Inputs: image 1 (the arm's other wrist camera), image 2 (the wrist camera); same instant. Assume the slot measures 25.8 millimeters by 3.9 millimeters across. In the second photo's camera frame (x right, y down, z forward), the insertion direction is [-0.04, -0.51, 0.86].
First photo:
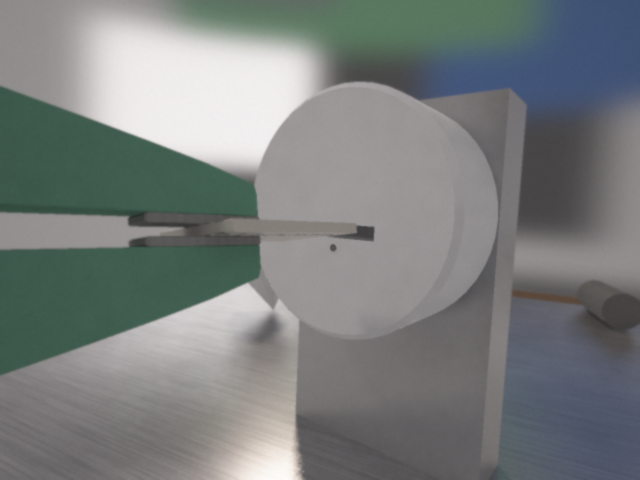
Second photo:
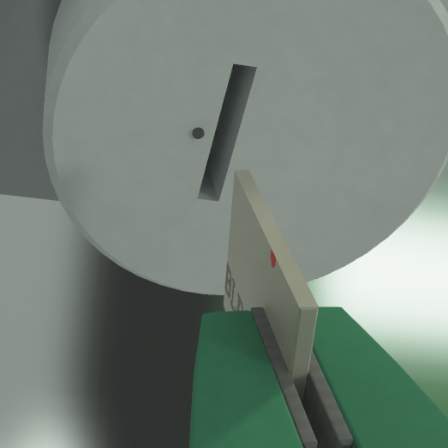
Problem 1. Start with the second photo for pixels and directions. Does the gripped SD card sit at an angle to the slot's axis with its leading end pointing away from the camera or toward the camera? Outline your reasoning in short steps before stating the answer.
If it were straight, the gripped SD card would be seen about 38° from end-on
It's seen about 35° from end-on
Its tail end leans 38 - 35 = 3° toward the camera, so its leading end points away from the camera
Answer: away
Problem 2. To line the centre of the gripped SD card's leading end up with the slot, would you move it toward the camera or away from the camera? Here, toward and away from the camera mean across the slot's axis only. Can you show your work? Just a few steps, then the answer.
The second photo: leading end at (235, 239), slot at (225, 136)
The first photo: leading end at (316, 233), slot at (334, 230)
Let g be the gap along the axis, d the offset away from the second photo's camera, and s the offset to the right in the second photo
s ≈ -3.6 mm
In the second photo it looks 15.3 mm out along the axis: 0.51 g + 0.86 d + 0.02 s = 15.3
In the first photo it looks 4.3 mm out along the axis: 0.59 g - 0.74 d + 0.33 s = 4.3
Solving: g = 18.2 mm, d = 7.1 mm
Answer: toward
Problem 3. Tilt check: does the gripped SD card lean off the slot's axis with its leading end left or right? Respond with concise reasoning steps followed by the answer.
Leading end at (235, 239)
10 mm back along its center line: (250, 278)
If it were straight, that would be at (248, 282)
The difference has a component of 3.8 px right
At about 7.2 px/mm, that's 3.8 / 7.2 = 0.5 mm
Its tail end leans asin(0.5 / 10) = 3° that way, so its leading end points left
Answer: left
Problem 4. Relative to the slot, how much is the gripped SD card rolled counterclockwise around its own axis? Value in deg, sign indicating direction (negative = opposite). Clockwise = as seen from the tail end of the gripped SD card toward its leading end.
9
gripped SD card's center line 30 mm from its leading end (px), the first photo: (201, 232)
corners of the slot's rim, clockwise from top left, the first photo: (299, 221), (374, 226), (373, 241), (299, 234)
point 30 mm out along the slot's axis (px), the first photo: (254, 232)
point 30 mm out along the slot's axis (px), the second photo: (264, 245)
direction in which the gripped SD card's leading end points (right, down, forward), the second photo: [-0.07, -0.45, 0.89]
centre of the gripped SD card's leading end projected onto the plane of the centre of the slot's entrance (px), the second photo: (216, 176)
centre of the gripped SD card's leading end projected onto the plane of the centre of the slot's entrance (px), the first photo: (358, 231)
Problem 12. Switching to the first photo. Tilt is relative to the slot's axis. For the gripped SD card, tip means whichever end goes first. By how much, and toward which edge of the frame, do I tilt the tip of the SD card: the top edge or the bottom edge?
2° toward the top edge
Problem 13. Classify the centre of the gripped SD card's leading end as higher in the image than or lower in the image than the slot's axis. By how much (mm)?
lower, 0.4 mm
